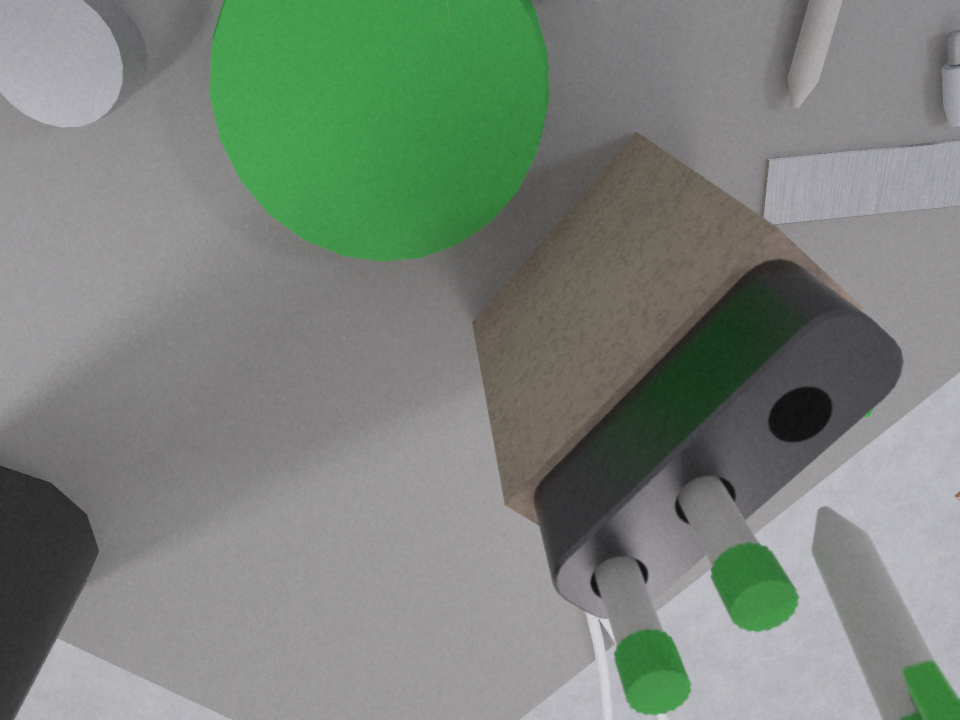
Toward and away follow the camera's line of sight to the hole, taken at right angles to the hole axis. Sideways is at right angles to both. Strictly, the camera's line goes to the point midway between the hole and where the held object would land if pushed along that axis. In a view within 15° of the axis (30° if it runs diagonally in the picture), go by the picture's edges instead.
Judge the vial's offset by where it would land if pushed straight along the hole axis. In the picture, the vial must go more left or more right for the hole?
More right
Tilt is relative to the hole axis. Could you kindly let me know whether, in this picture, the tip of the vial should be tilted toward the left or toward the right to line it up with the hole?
The tip should be tilted toward the left.
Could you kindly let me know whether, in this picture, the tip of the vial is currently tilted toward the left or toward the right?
The tip is tilted toward the right.
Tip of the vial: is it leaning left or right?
Right.
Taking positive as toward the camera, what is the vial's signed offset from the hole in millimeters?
-6.2 mm
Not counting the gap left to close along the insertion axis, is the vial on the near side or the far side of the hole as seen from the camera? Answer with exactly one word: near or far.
far
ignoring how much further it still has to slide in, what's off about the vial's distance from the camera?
it's too far
